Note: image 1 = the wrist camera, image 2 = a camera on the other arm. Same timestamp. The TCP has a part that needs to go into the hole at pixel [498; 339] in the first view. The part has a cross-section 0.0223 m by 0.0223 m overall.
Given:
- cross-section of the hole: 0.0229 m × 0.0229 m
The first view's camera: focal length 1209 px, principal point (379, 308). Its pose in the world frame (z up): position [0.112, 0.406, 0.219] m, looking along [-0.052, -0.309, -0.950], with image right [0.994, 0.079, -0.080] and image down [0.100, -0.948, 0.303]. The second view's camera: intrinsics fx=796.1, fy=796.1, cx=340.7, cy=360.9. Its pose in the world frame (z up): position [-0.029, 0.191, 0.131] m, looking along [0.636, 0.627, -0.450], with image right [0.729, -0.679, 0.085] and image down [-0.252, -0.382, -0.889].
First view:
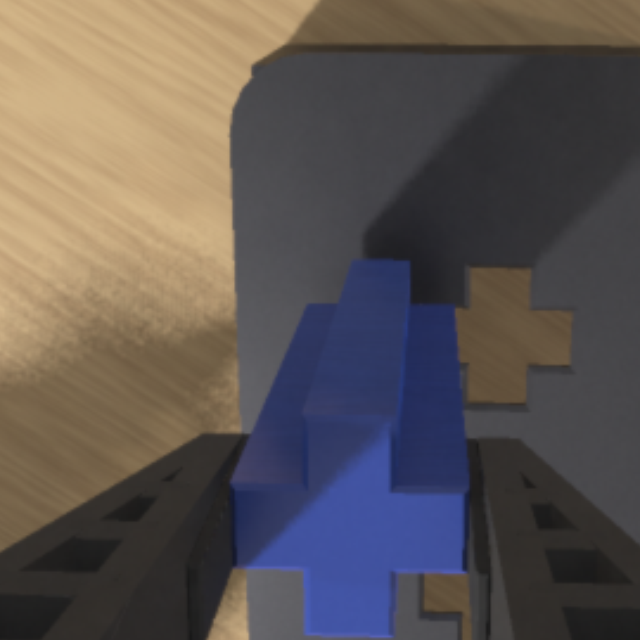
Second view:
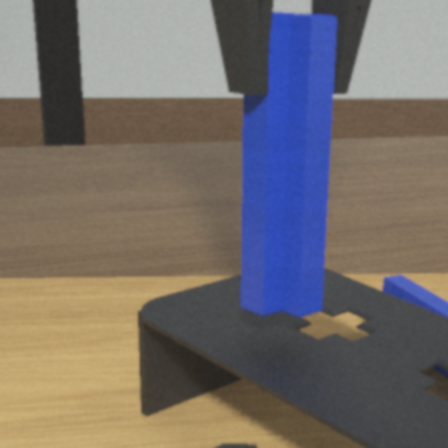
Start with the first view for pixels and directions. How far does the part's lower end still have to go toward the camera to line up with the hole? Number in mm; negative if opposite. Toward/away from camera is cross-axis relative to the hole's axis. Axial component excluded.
-2.4
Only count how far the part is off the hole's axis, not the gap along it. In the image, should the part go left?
No
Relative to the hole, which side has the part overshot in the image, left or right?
Left
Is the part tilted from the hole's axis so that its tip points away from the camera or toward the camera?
Away
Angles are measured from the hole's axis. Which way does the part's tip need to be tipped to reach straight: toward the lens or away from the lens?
Toward the lens, by 4.4°.
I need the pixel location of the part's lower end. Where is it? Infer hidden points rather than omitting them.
(380, 331)
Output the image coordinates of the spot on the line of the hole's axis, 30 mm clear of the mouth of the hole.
(501, 411)
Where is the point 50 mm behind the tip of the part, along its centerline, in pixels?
(363, 443)
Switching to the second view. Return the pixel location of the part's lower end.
(281, 305)
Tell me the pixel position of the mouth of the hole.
(333, 321)
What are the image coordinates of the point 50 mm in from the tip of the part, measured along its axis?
(287, 116)
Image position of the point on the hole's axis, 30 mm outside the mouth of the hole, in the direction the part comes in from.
(342, 222)
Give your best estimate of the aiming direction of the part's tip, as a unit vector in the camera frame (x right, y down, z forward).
[-0.06, 0.92, 0.38]
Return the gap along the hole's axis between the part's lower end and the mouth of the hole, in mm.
8.5 mm
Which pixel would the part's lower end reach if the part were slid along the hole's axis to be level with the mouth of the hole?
(280, 333)
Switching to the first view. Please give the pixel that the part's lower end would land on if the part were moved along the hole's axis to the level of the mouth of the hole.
(385, 313)
